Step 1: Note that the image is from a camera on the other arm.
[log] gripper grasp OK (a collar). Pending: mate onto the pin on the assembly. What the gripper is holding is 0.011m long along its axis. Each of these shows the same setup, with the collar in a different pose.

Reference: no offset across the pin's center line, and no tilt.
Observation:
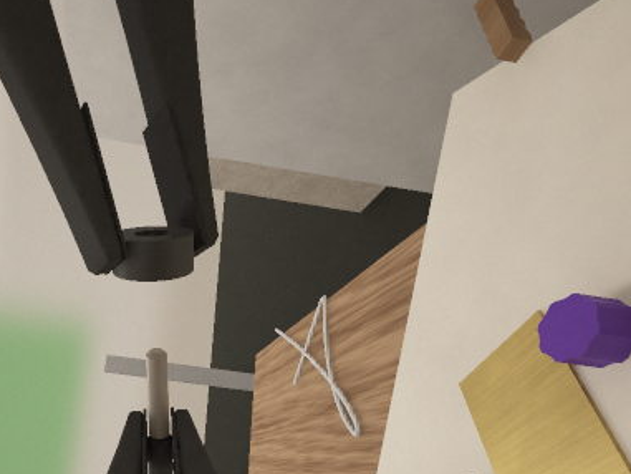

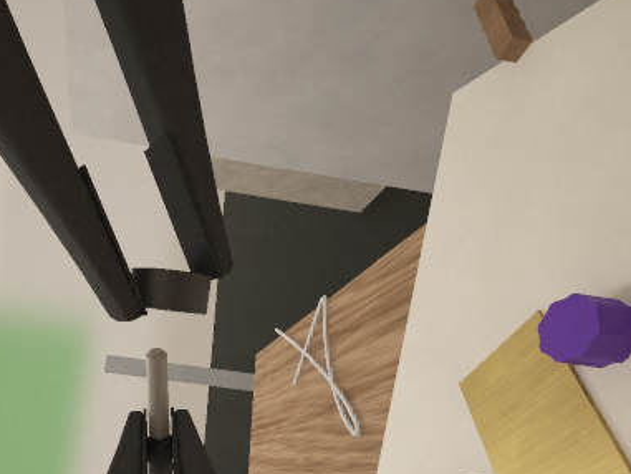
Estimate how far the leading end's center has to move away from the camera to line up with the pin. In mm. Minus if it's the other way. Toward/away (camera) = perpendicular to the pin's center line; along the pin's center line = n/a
0.8

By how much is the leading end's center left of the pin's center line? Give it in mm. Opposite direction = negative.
-3.7

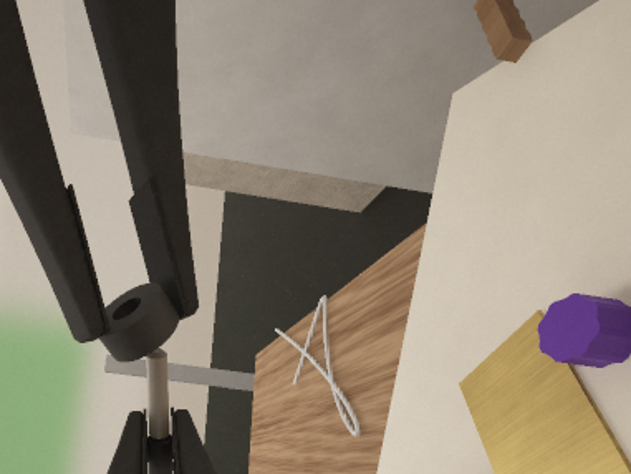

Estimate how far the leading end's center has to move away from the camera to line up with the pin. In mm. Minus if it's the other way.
1.9

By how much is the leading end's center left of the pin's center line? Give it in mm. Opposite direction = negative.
3.0

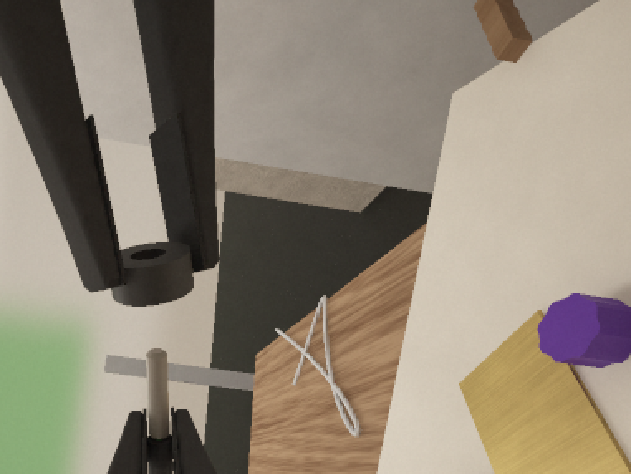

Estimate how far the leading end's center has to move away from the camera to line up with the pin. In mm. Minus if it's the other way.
4.0

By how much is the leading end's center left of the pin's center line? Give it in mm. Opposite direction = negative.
0.2

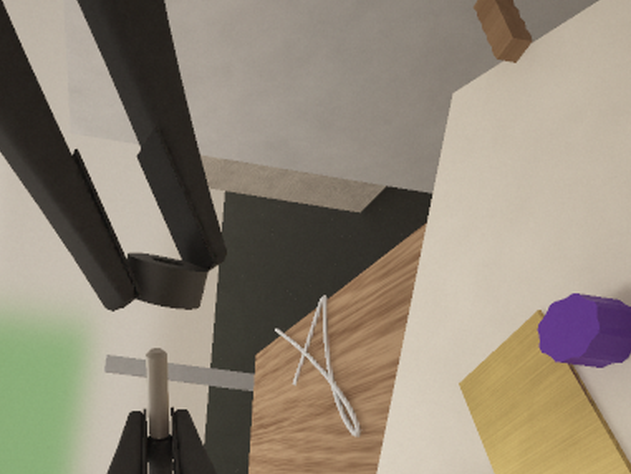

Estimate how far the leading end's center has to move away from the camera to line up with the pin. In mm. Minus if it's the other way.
1.7

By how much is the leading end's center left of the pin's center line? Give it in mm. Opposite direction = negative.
-1.8

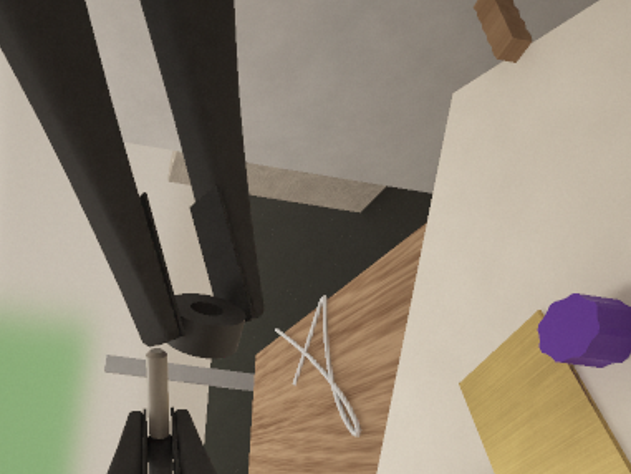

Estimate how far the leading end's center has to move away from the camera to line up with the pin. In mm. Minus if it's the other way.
-1.3

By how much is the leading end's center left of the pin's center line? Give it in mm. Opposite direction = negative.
-13.3

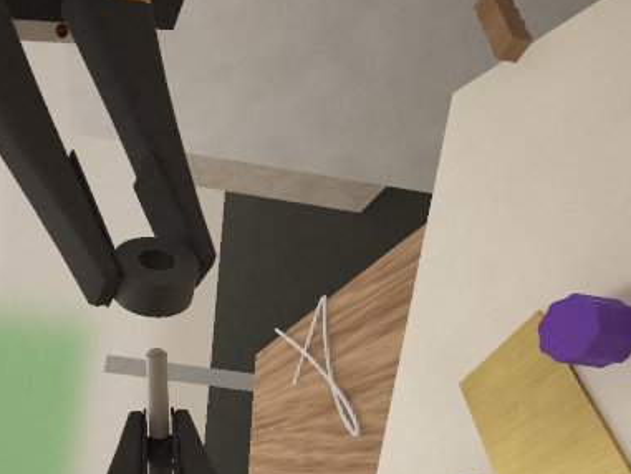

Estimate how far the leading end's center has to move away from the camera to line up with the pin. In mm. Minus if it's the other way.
4.5

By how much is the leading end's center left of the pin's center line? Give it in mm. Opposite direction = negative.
0.7

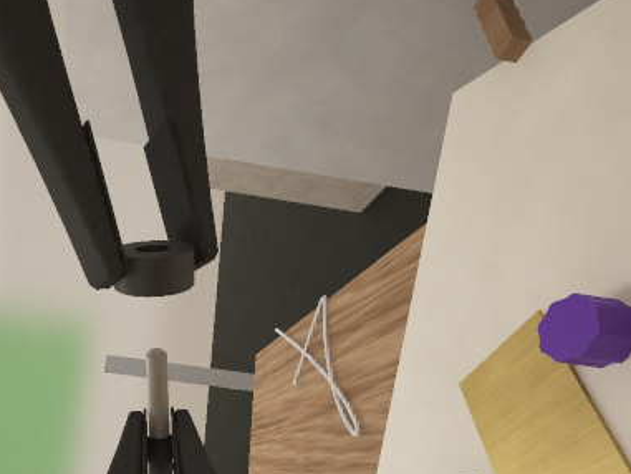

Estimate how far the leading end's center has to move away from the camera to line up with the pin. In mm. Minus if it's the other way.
0.2

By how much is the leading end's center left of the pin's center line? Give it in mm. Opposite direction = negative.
0.0
